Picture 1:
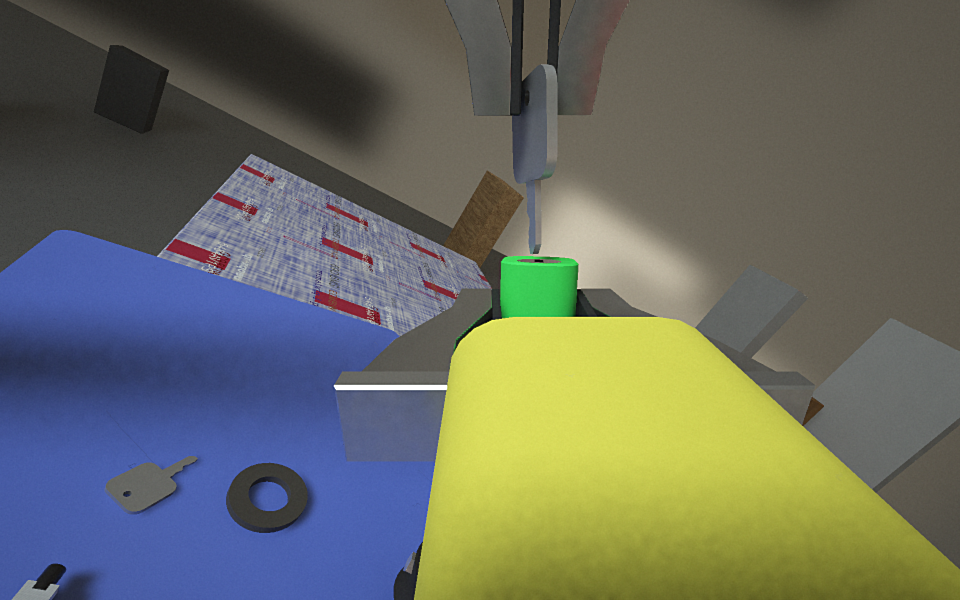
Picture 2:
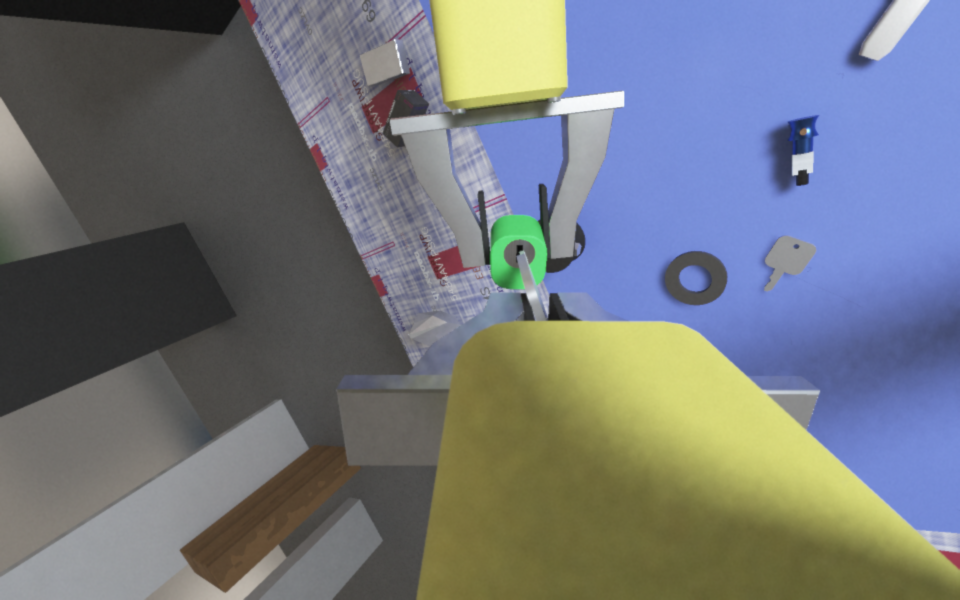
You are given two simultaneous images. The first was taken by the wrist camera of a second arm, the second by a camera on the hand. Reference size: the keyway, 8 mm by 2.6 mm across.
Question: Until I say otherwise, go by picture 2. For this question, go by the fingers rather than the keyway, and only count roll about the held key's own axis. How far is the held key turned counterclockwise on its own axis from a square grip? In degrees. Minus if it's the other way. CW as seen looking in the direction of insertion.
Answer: 21
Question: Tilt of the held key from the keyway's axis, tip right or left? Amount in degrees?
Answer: left, 3°
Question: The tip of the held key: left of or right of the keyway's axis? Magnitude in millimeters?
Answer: right, 2 mm
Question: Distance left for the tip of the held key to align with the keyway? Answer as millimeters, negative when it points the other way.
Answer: 2
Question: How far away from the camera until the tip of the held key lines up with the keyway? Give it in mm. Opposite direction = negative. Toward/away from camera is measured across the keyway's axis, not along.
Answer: 0
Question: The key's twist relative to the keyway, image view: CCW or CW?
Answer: CCW
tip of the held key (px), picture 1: (534, 253)
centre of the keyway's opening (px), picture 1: (539, 261)
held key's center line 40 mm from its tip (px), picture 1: (532, 109)
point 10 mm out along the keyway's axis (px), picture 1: (540, 227)
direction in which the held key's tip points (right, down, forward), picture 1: [0.04, 0.98, 0.20]
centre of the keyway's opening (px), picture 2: (519, 253)
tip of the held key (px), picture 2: (523, 255)
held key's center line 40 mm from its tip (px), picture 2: (538, 310)
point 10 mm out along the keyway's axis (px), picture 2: (520, 265)
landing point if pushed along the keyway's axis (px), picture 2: (523, 253)
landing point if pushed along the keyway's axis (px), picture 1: (533, 261)
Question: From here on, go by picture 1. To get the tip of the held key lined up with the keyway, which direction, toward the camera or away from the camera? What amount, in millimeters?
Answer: 0 mm
